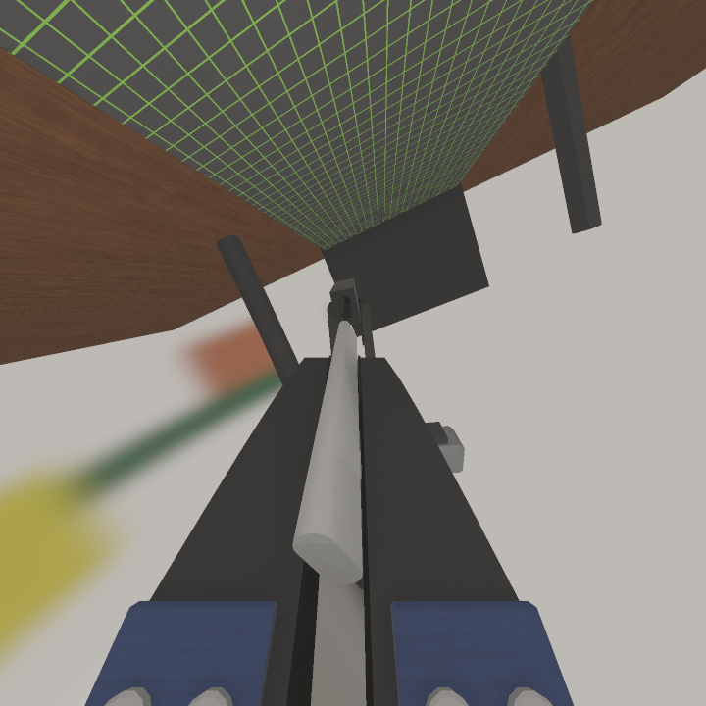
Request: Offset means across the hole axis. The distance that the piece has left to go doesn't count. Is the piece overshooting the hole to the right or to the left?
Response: right
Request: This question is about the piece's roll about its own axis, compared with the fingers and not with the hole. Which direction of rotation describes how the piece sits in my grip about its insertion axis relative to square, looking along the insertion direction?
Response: Counterclockwise
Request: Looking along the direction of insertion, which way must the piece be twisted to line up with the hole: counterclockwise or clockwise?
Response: clockwise
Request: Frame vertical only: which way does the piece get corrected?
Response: Toward the top
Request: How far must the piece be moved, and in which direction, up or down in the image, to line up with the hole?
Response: 5.0 mm up
